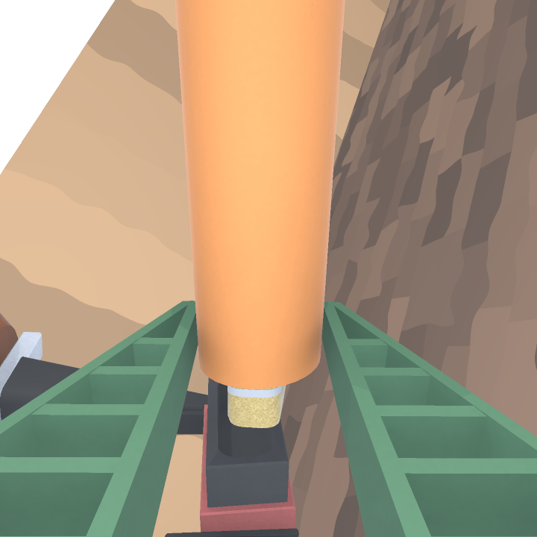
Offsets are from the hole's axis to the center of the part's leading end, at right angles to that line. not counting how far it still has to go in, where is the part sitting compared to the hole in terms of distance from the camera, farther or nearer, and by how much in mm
nearer, 7.0 mm
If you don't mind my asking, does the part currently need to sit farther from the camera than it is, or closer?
farther
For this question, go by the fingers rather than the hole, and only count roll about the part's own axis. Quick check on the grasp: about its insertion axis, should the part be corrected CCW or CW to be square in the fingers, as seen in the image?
CCW
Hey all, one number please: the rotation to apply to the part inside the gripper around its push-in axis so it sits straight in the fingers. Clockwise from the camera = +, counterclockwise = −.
-7°
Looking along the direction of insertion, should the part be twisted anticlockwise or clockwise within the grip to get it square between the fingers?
anticlockwise
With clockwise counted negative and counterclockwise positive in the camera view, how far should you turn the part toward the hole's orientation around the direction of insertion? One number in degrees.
+12°
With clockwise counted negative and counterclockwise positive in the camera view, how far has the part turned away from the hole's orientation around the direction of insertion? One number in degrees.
-12°
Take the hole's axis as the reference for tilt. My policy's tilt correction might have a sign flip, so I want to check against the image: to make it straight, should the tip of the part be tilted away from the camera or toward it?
The tip should be tilted away from the camera.
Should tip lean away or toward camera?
away
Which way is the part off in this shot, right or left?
It's off to the right.
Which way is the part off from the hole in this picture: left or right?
right
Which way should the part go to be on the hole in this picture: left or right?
left
